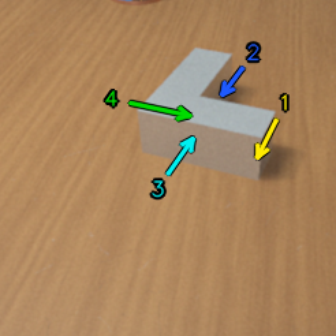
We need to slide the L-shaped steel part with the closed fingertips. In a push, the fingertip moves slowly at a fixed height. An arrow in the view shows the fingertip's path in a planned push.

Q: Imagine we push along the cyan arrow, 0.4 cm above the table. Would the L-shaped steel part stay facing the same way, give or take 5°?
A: Yes
